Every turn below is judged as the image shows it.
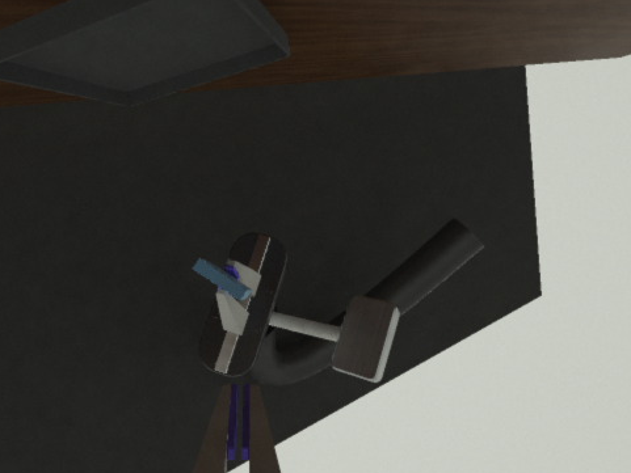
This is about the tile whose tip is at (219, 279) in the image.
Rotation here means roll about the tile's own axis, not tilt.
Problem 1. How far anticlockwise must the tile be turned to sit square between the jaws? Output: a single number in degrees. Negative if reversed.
16
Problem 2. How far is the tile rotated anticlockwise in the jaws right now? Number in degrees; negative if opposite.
-16
